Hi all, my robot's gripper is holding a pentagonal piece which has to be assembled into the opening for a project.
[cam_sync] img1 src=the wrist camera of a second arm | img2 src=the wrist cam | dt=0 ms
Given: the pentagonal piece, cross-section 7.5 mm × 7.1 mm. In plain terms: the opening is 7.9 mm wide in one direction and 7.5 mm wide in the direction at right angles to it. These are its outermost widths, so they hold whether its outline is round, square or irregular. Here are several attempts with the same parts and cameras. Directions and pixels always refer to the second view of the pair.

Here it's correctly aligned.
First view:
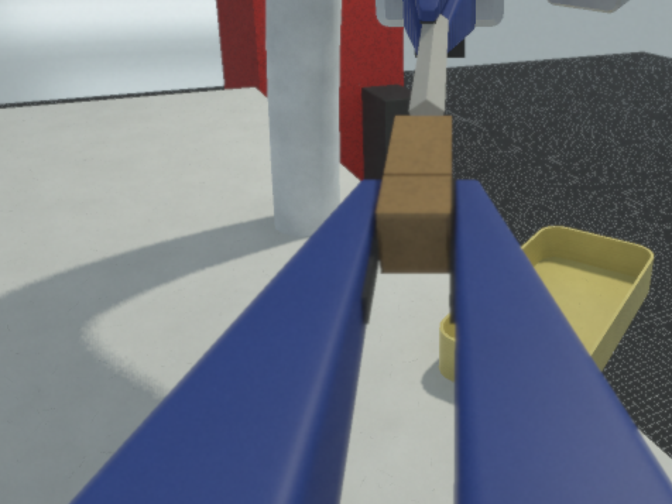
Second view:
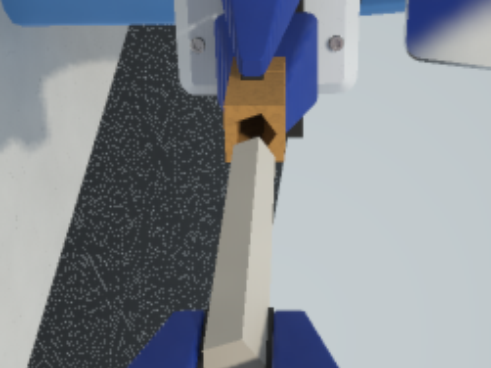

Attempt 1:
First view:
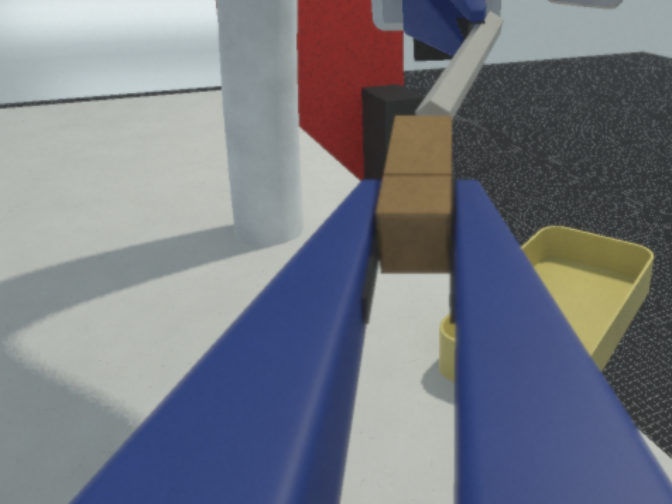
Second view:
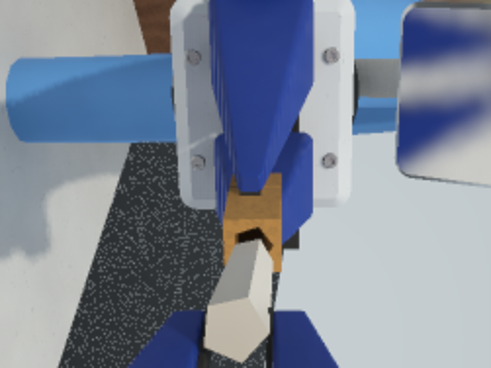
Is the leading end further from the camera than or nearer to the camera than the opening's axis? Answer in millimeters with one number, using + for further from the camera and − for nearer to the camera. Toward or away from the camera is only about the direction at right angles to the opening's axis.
-1.4
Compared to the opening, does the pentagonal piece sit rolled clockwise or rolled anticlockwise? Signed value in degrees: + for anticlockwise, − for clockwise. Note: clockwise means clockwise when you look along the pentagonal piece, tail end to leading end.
-6.5
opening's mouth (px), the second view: (252, 246)
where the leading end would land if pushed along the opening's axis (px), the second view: (253, 239)
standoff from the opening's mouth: 10.9 mm

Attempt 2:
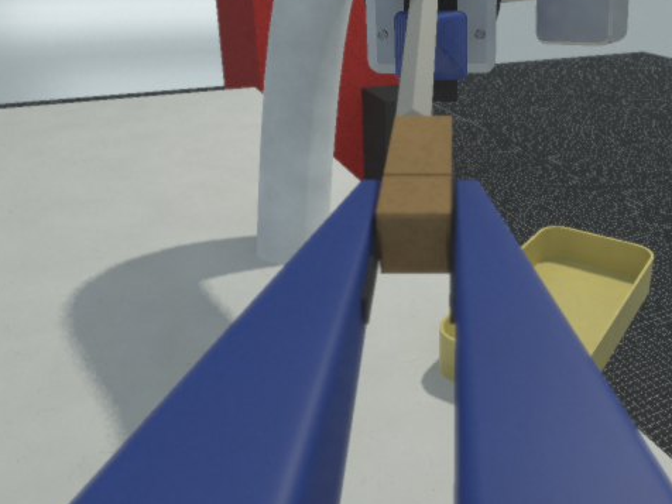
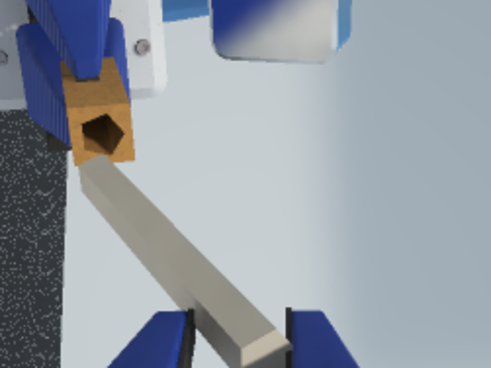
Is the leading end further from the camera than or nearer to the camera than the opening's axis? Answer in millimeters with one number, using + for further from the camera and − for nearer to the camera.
2.7
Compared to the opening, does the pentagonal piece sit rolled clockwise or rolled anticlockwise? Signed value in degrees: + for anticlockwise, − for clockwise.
0.0
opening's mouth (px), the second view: (101, 135)
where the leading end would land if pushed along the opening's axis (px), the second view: (93, 151)
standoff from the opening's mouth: 12.3 mm

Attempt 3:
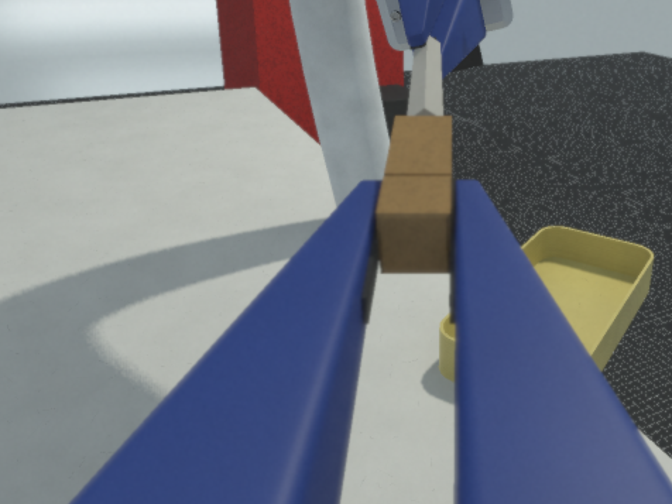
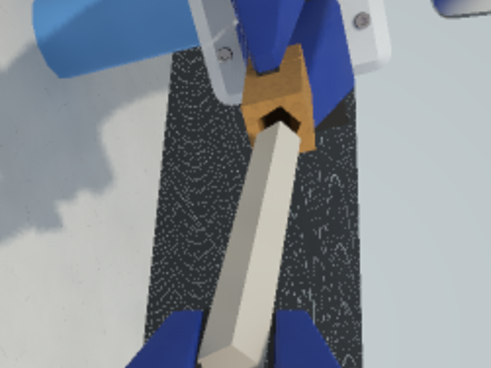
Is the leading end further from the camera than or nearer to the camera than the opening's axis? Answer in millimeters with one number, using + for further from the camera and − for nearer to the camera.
0.1
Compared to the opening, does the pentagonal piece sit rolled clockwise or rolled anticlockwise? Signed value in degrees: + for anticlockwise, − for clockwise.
-0.7
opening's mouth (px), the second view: (278, 128)
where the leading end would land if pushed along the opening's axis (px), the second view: (278, 129)
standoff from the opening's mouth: 7.2 mm

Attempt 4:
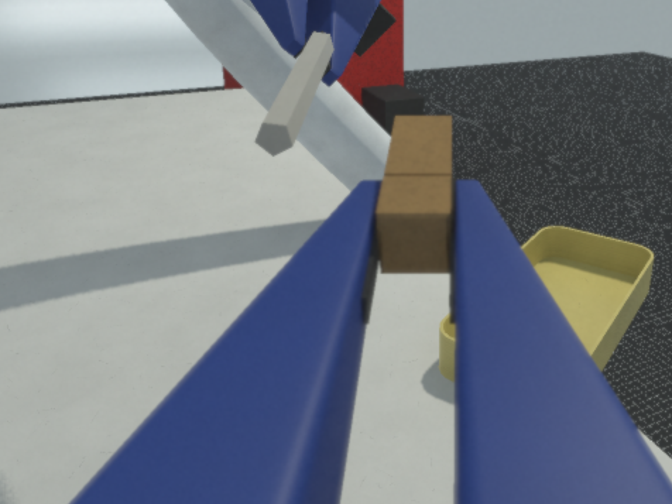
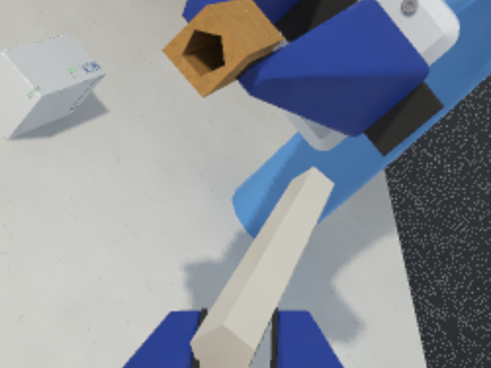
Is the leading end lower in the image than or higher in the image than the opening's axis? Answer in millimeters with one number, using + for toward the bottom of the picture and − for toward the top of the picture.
22.3
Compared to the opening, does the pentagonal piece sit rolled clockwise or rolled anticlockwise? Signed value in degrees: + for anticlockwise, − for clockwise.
-27.0
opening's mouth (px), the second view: (204, 52)
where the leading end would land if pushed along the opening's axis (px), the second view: (314, 185)
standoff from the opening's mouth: 2.3 mm
